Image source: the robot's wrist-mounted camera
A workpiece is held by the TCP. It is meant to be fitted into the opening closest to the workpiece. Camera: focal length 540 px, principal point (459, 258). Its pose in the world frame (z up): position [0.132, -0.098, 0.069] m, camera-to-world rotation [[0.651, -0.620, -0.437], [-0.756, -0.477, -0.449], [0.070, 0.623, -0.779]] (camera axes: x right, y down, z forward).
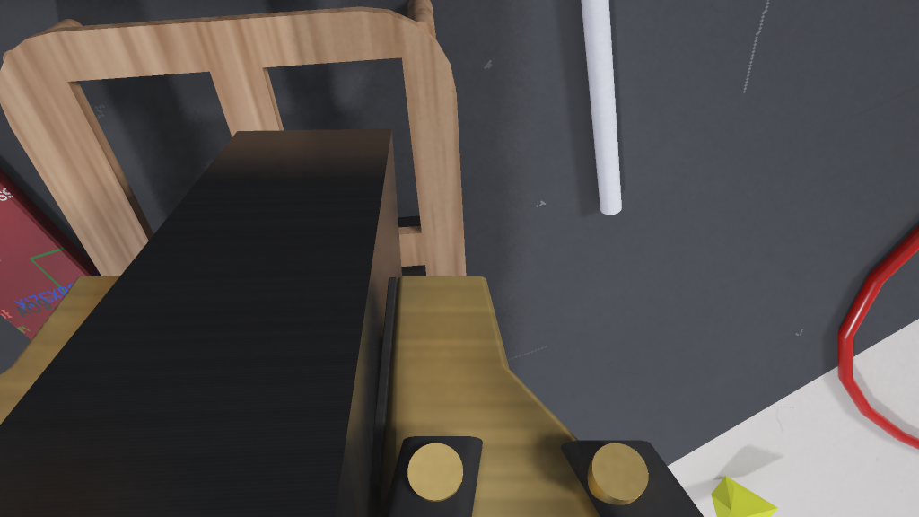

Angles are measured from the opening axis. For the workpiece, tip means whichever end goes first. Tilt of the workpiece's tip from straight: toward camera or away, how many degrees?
Away, 4°
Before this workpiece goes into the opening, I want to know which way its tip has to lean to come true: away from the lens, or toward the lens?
Toward the lens
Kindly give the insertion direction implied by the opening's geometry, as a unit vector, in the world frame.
[0.00, 0.00, -1.00]
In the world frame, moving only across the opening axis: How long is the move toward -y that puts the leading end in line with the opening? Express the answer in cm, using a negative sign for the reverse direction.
0.0
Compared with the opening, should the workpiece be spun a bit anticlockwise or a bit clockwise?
anticlockwise
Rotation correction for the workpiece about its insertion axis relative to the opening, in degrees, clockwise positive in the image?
-3
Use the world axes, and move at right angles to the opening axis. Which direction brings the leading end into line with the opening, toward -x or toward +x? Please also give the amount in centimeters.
0.3 cm +x
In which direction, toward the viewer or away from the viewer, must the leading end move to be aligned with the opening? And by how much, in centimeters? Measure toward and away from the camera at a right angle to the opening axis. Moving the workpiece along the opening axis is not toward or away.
0.3 cm toward
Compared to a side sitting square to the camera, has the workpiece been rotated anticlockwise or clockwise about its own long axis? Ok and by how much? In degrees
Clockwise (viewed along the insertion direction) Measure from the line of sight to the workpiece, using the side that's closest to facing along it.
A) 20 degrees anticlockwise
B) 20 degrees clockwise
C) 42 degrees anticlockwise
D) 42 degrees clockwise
A
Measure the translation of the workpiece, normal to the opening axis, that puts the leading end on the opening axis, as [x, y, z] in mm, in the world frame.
[3.5, 0.4, 0.0]
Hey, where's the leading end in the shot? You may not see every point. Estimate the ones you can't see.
(331, 232)
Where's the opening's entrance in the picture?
(351, 159)
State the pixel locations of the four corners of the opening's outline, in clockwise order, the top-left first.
(262, 67), (401, 57), (421, 233), (310, 241)
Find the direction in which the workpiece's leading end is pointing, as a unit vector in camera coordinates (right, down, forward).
[-0.05, -0.56, 0.83]
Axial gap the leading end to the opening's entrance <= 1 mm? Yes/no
no
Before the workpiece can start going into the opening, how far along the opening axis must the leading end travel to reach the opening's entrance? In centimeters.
2.0 cm
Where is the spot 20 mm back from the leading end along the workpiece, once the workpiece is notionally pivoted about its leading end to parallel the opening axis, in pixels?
(315, 315)
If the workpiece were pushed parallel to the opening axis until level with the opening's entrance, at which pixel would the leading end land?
(343, 173)
